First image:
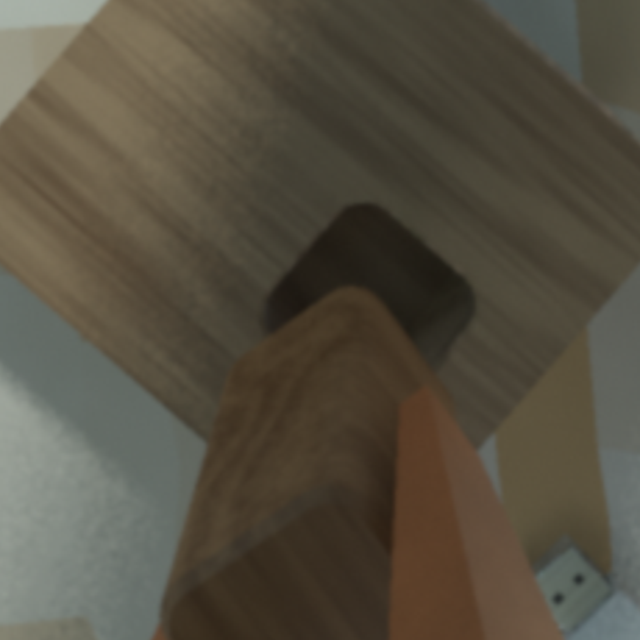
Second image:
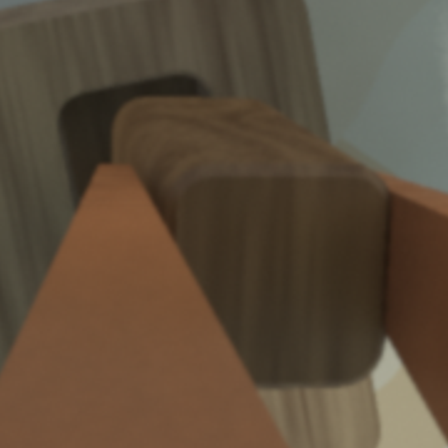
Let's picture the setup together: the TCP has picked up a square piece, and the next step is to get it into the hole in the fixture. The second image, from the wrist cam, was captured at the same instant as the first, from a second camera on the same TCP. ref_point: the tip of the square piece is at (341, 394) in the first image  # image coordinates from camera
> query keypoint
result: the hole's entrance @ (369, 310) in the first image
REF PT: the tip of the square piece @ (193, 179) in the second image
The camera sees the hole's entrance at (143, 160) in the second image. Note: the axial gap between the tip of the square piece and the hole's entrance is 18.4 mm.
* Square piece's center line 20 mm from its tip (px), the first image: (332, 475)
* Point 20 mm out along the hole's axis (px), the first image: (373, 365)
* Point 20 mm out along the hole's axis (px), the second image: (151, 188)
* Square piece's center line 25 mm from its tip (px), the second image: (228, 221)
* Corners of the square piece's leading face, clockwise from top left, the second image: (119, 103), (270, 104), (264, 252), (115, 253)
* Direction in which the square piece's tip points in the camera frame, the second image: [-0.11, -0.11, 0.99]
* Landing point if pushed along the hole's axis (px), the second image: (181, 154)
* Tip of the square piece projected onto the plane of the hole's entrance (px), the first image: (340, 341)
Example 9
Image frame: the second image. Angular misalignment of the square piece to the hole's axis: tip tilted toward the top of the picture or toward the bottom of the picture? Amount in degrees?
0.4° down
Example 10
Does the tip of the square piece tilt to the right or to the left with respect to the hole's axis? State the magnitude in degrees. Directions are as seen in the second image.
4.6° left
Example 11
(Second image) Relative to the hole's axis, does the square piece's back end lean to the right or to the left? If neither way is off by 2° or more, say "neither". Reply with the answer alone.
Right
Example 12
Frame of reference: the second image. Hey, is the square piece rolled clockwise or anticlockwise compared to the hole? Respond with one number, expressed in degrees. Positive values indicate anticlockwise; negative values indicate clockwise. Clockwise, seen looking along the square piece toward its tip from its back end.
-12.6
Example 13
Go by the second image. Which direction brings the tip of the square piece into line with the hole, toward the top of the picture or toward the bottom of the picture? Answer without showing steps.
Down
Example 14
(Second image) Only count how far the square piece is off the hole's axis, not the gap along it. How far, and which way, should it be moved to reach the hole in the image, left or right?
6.5 mm left
